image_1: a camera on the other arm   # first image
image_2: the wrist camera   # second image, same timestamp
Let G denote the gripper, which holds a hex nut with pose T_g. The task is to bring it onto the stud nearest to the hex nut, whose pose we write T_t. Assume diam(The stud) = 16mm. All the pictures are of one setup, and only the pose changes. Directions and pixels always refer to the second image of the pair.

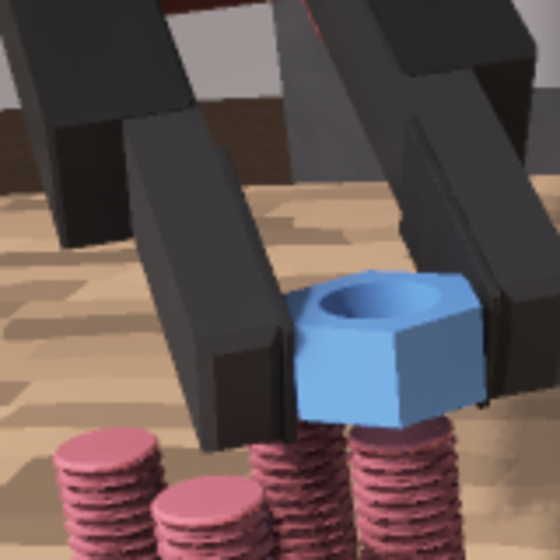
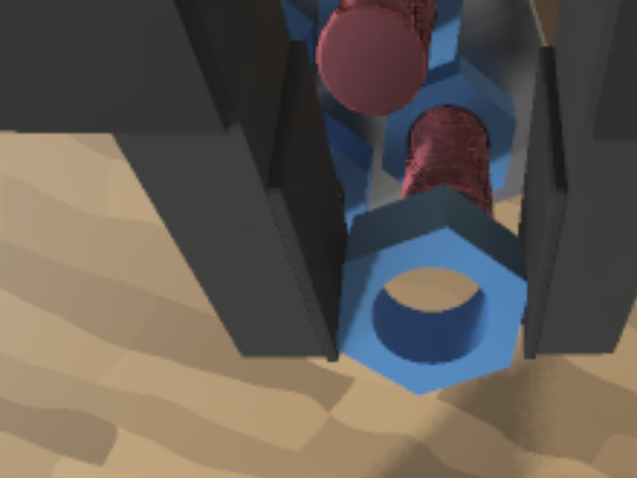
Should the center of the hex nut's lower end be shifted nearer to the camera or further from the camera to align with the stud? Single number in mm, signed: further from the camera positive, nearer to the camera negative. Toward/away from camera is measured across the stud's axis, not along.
-3.3
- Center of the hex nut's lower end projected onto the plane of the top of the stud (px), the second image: x=433, y=246
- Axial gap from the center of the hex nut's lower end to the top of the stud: 6.6 mm

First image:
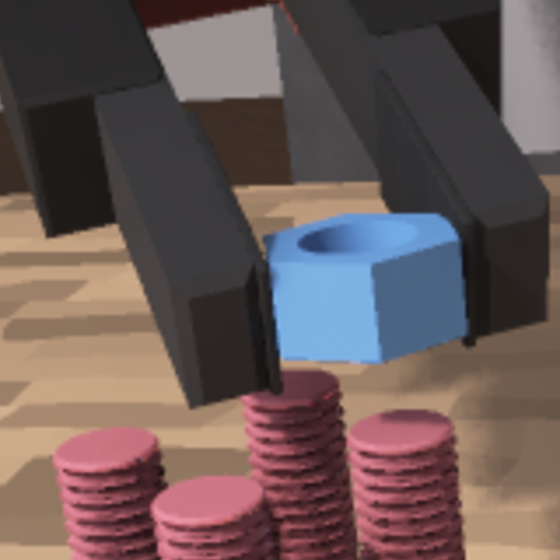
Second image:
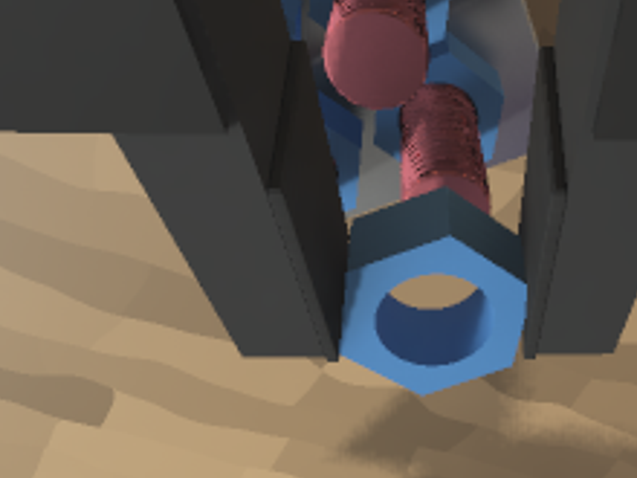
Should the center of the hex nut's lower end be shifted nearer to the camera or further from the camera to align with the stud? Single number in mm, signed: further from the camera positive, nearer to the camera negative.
-0.4
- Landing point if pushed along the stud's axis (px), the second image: x=428, y=215
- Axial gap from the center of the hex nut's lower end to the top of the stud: 14.9 mm
